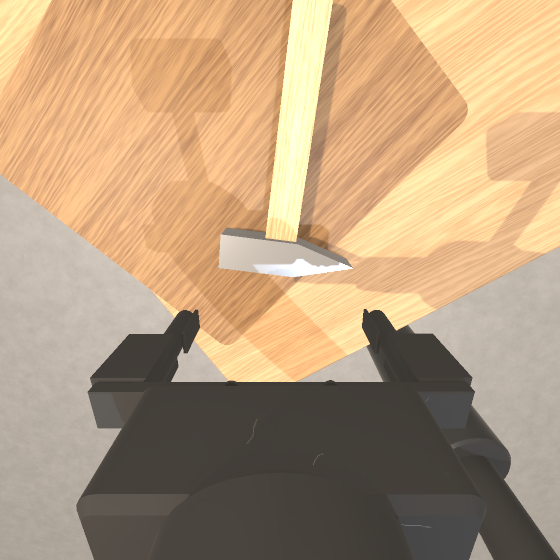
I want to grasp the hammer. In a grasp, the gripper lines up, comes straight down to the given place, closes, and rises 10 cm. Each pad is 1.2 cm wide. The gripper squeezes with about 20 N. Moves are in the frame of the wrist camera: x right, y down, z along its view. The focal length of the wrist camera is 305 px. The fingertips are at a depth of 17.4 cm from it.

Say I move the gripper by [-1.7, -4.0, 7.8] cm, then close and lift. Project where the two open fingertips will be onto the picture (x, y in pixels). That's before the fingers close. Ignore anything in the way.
[203, 258] and [315, 258]

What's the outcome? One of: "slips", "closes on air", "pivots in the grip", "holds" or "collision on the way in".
collision on the way in

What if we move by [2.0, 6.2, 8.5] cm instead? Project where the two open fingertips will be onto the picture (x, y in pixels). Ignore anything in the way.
[249, 379] and [359, 379]

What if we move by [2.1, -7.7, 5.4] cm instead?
[246, 206] and [371, 206]

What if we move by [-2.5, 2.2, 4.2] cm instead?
[179, 342] and [310, 342]

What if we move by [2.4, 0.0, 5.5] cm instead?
[251, 308] and [374, 308]

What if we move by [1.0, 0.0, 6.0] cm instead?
[232, 308] and [354, 308]

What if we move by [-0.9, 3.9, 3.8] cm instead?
[200, 367] and [334, 367]

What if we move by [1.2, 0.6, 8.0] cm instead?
[239, 314] and [351, 313]

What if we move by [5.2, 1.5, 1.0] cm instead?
[290, 341] and [444, 341]
